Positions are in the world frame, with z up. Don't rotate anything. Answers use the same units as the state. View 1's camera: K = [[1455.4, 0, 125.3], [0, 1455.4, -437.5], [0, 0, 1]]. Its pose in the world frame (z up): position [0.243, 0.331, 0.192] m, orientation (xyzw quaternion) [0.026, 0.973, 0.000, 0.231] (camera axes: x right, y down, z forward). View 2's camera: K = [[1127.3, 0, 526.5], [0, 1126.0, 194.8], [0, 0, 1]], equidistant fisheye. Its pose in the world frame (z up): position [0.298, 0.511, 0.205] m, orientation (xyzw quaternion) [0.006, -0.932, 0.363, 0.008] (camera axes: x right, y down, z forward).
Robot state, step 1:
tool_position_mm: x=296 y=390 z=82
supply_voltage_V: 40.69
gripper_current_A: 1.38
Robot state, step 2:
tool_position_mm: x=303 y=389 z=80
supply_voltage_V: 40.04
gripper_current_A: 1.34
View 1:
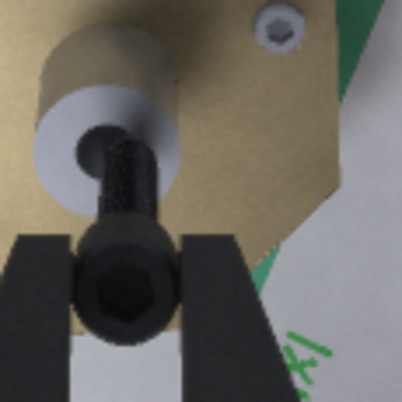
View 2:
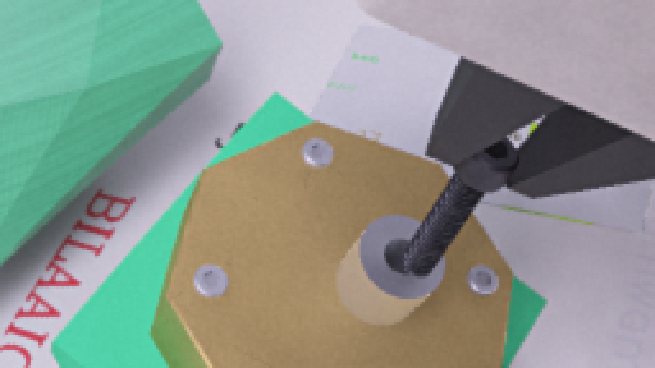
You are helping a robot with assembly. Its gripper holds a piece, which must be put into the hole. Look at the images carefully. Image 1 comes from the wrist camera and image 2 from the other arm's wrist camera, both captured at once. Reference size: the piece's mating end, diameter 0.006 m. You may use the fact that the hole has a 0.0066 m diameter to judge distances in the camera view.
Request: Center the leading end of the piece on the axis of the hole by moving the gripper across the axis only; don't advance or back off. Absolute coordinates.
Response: x=305 y=388 z=81

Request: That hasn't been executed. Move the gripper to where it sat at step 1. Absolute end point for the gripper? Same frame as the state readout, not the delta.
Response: x=296 y=390 z=82
